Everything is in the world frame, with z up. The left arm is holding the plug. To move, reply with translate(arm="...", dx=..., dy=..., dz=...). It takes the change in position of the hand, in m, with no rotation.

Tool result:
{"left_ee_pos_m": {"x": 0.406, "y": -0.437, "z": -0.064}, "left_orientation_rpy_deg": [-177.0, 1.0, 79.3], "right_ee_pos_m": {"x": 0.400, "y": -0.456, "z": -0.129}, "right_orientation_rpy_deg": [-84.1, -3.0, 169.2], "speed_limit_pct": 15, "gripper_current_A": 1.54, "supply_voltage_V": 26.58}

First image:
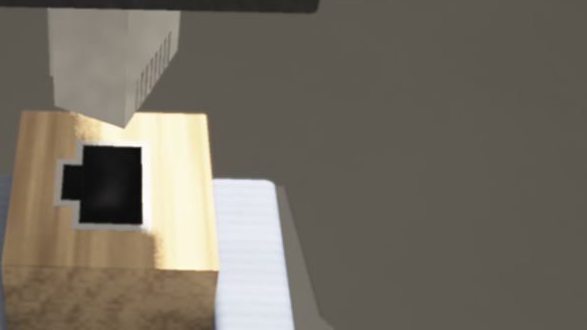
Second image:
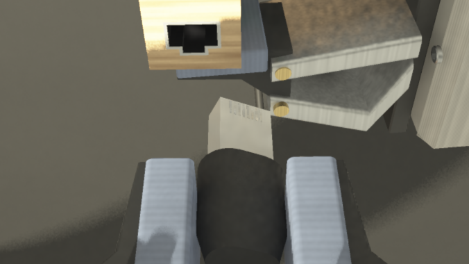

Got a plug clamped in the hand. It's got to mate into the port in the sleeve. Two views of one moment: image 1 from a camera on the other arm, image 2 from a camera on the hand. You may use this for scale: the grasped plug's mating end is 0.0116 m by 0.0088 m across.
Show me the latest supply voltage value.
26.58 V

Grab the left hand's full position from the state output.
{"x": 0.406, "y": -0.437, "z": -0.064}
